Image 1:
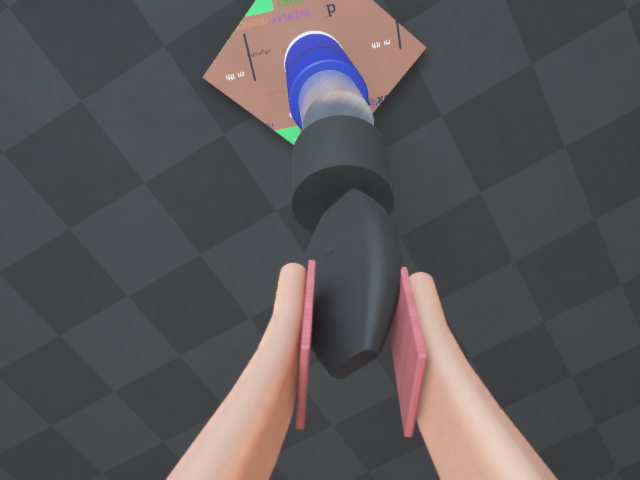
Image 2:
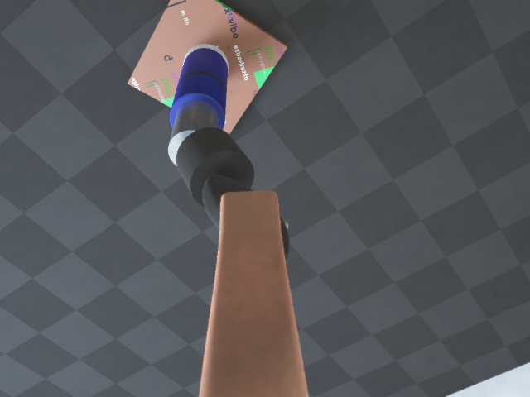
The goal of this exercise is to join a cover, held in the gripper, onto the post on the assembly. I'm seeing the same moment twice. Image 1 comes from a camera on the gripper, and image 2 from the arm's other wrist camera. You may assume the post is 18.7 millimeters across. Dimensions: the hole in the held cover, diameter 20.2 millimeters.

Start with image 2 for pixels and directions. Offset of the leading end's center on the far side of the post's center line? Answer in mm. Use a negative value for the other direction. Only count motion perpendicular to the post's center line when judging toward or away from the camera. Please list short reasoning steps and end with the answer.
Image 2: leading end at [206, 155], post at [192, 151]
Image 1: leading end at [339, 153], post at [338, 126]
Let g be the gap along the axis, d the offset away from image 2's camera, and s the offset to the right in image 2
s ≈ 5.7 mm
In image 2 it looks 0.6 mm out along the axis: 0.49 g + 0.87 d - 0.03 s = 0.6
In image 1 it looks 6.5 mm out along the axis: 0.28 g - 0.58 d + 0.76 s = 6.5
Solving: g = 4.4 mm, d = -1.6 mm
Answer: -1.6
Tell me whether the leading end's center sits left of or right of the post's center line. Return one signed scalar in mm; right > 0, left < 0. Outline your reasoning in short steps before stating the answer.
Leading end at [206, 155], post at [192, 151]
Gap along the axis ≈ 4.3 mm
Pushed straight on, it lands at [207, 150]
Its miss has a component of 14.7 px right
Scale that way ≈ 2.56 px/mm
Offset = 14.7 / 2.56 = 5.7 mm
Answer: 5.7
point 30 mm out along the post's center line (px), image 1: [352, 163]
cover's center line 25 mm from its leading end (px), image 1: [343, 221]
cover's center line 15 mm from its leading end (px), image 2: [218, 174]
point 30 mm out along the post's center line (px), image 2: [185, 193]
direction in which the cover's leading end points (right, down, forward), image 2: [-0.38, -0.53, 0.76]
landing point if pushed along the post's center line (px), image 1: [337, 148]
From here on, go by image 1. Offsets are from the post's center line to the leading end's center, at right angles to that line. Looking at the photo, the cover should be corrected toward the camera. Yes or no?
Yes
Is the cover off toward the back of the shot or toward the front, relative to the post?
Toward the back
